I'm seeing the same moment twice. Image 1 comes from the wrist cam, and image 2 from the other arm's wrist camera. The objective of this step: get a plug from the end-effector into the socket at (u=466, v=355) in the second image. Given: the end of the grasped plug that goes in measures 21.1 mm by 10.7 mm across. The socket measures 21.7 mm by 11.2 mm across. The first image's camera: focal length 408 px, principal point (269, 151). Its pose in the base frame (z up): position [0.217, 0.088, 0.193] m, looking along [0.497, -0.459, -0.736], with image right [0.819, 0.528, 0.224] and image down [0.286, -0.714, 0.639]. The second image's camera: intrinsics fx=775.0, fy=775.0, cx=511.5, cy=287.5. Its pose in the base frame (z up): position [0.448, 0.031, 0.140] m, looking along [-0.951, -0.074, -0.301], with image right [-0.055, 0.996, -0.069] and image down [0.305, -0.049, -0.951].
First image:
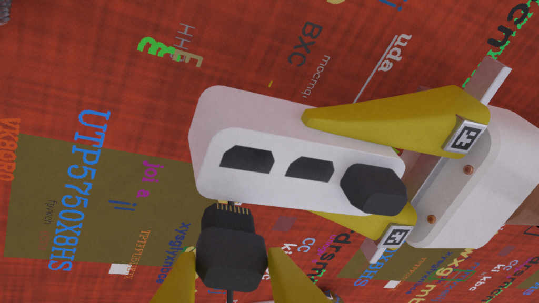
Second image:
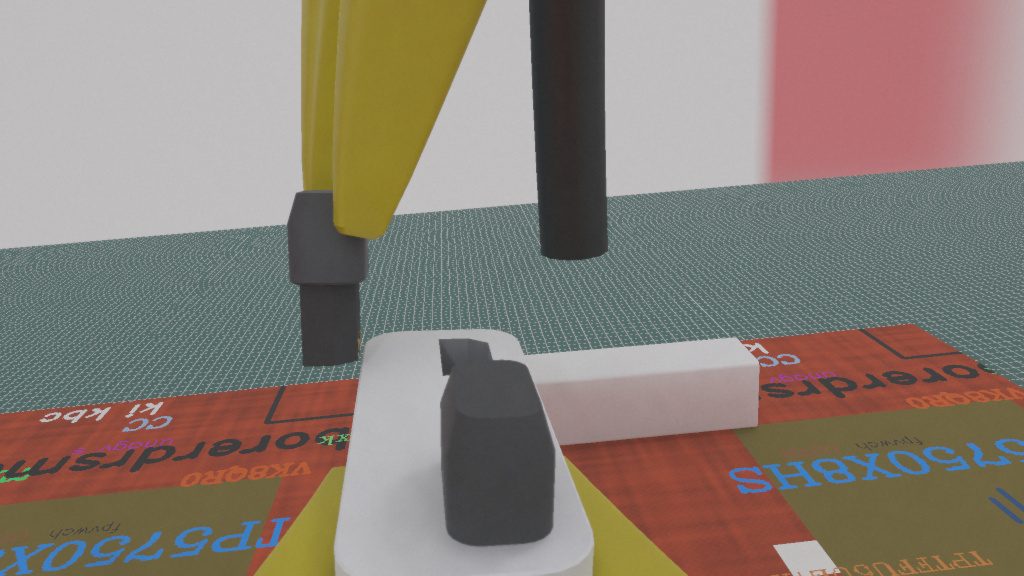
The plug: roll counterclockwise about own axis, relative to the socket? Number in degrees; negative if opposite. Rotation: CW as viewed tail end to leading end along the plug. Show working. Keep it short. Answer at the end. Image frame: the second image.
Across its leading end, its midline runs from (308, 354) to (359, 352)
Matched to the socket, that would run from (308, 354) to (359, 353)
So it's rolled about 1° counterclockwise
Answer: 1
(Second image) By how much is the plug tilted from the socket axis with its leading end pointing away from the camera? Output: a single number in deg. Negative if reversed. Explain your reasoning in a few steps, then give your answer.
If it were straight, the plug would be seen about 69° from end-on
It's seen about 77° from end-on
Its tail end leans 77 - 69 = 8° away from the camera, so its leading end points towards the camera
Answer: -8
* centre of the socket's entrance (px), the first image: (249, 159)
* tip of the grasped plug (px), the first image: (228, 214)
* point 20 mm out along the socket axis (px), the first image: (260, 192)
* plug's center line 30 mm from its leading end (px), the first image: (232, 269)
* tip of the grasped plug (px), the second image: (334, 353)
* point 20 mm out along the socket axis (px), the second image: (465, 267)
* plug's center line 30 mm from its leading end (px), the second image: (329, 213)
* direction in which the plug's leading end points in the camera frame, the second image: [0.00, 0.99, 0.16]
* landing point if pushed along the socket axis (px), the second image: (334, 360)
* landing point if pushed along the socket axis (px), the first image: (228, 212)
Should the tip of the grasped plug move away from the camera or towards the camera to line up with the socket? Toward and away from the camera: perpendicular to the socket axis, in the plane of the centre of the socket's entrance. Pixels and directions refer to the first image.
towards
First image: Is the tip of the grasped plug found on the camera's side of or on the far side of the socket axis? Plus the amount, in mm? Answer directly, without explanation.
far side, 24.4 mm
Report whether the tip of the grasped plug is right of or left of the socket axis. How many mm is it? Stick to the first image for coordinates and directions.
left, 14.3 mm
